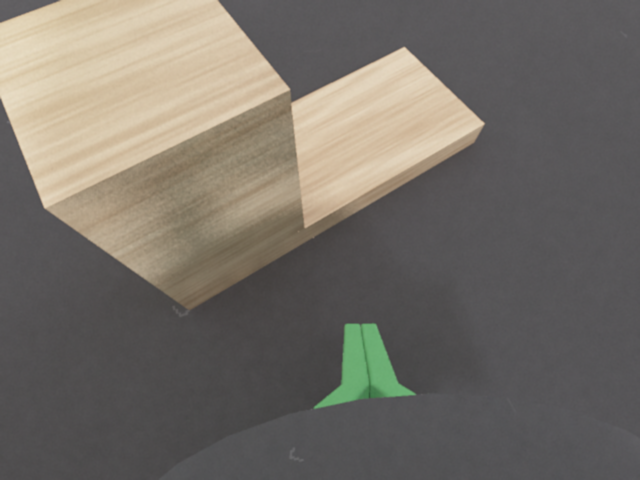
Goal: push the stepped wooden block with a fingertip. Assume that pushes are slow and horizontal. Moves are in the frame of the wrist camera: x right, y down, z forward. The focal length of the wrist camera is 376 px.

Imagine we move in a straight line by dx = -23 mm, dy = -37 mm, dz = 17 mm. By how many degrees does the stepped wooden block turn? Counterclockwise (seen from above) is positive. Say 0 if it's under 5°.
6

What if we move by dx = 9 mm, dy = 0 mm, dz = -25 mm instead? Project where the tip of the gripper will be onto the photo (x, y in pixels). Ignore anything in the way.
(416, 371)

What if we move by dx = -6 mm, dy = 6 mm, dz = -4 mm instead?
(339, 366)
